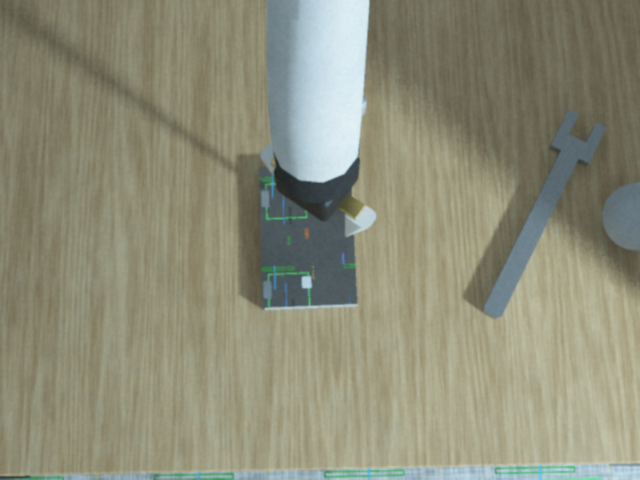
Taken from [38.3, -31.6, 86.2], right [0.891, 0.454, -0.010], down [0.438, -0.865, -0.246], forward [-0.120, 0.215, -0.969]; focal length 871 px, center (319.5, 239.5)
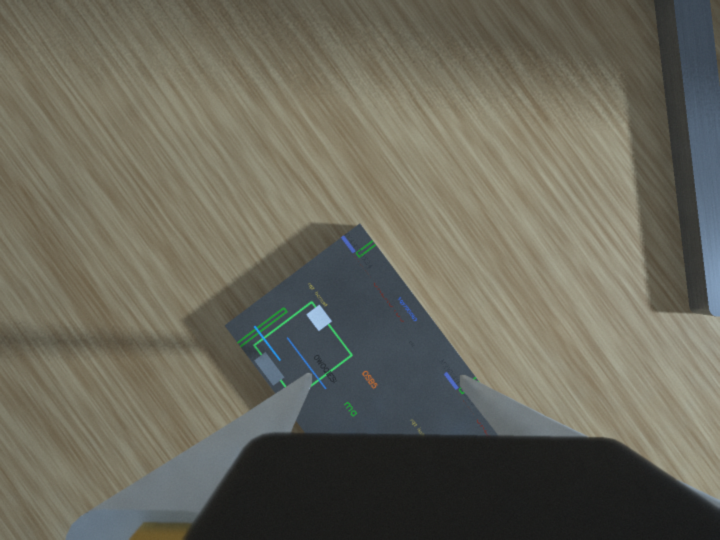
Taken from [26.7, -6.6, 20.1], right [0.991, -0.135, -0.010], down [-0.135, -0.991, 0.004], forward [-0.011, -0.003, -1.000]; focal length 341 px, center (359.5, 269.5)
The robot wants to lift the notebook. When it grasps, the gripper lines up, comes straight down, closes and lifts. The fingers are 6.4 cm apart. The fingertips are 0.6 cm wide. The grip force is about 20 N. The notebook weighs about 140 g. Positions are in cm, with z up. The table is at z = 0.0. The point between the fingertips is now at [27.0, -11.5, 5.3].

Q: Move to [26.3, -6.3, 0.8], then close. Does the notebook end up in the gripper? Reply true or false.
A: false
